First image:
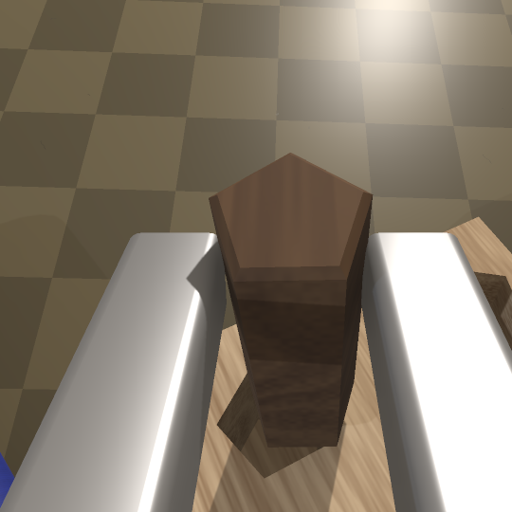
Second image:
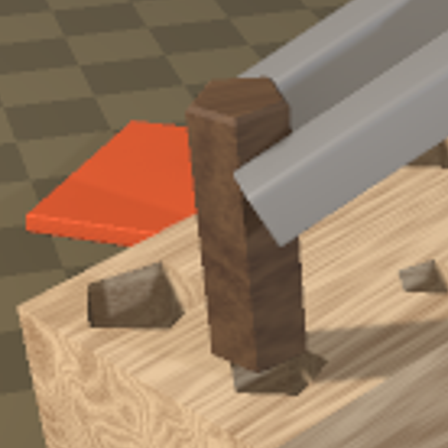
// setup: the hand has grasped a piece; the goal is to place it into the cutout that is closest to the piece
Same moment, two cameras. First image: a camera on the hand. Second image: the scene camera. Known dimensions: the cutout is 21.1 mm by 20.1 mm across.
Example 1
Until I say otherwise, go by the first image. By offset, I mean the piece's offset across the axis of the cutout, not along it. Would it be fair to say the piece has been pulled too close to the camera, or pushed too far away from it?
pushed
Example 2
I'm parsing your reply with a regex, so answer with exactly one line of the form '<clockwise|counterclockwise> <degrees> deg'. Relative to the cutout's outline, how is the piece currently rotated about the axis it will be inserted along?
clockwise 27 deg
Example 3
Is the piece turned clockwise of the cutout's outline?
Yes.
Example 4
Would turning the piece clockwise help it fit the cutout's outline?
No.
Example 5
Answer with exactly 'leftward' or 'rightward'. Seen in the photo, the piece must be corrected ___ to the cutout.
leftward
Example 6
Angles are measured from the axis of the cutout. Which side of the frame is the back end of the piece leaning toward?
Left
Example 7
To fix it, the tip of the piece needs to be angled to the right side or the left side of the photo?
It needs to be angled to the left side.
